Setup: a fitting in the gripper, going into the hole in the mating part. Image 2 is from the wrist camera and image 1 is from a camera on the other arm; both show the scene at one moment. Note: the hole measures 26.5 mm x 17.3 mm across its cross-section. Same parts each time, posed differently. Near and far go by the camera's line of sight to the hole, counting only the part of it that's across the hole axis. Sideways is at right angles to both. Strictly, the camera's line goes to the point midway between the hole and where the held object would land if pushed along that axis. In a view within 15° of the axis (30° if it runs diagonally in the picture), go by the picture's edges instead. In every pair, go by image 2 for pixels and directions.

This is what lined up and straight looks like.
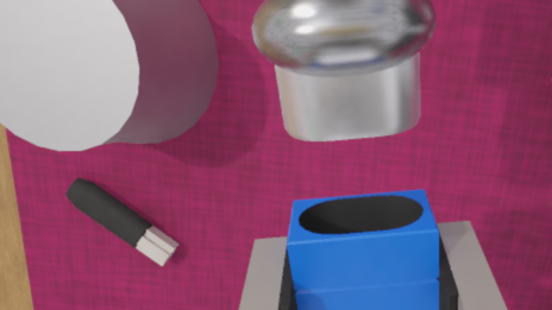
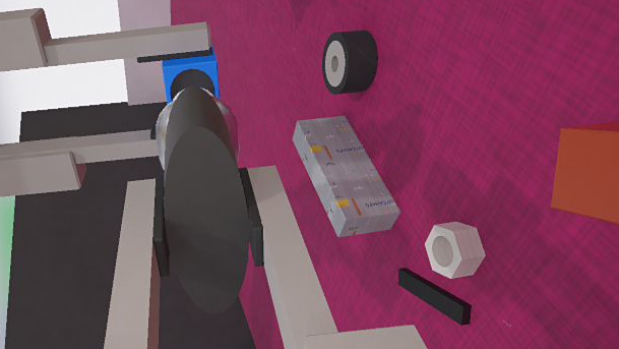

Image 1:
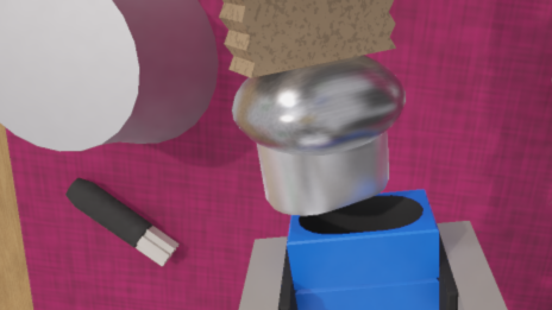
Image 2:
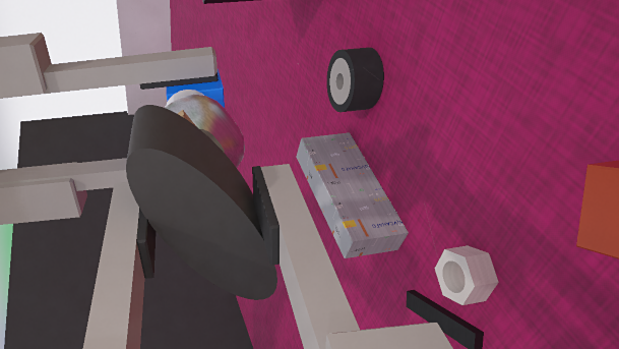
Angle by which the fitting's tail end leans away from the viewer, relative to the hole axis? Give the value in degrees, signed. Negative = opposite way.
1
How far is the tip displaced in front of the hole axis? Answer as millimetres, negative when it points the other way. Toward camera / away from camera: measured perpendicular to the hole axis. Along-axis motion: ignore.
6.0
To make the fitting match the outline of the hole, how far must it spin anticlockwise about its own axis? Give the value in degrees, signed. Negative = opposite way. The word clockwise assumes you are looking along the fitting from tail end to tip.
-32
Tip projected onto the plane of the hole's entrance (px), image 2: [195, 115]
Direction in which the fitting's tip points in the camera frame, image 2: [-0.05, -0.59, 0.80]

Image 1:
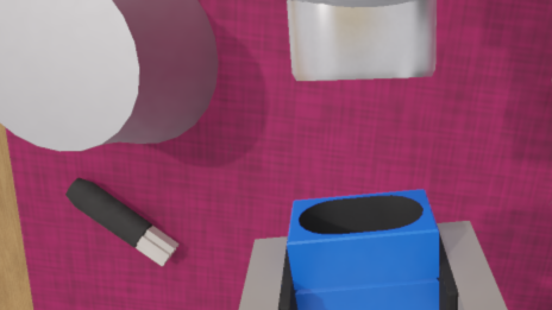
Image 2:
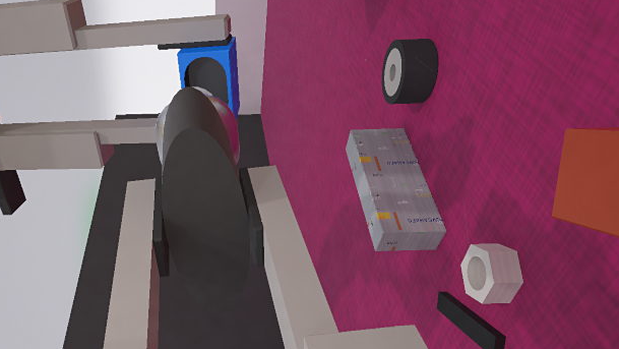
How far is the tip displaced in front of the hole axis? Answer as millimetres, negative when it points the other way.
-2.5
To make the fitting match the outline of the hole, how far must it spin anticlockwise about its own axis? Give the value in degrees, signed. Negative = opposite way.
-2
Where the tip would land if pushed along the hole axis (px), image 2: [207, 97]
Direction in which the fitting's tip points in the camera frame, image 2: [-0.05, -0.59, 0.80]
